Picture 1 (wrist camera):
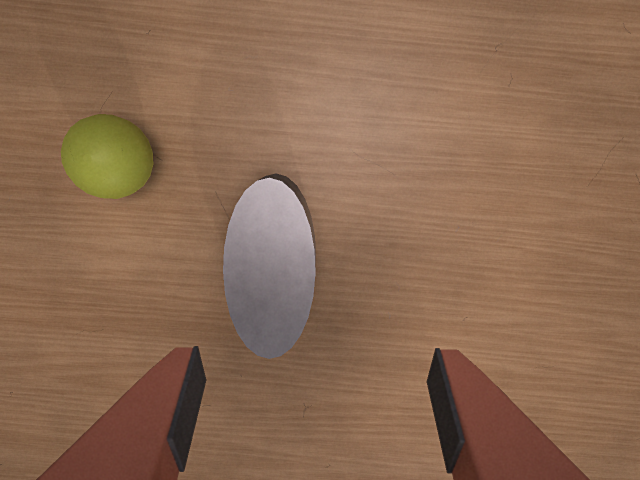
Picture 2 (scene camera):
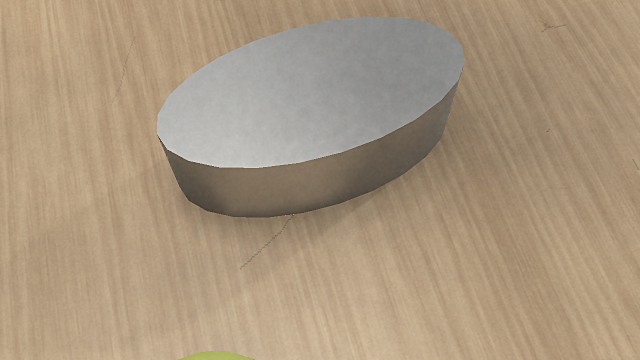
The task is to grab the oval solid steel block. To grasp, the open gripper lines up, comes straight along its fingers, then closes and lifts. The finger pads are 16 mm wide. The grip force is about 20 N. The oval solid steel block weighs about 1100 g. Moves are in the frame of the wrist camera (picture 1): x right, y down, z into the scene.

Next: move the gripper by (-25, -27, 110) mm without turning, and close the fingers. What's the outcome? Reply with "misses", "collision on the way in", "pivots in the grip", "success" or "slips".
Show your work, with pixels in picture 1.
Open fingertips: (212, 256) and (333, 257)
Their height above the table: 32 mm
Way in: clear.
The fingers overlap it by 8 mm from their tips.
Width at the pads: 49 mm
Once gripped, the pads press on it head-on.
Weight: about 1100 g
Center of mass: (272, 263)
The pads can hold that.
Answer: success
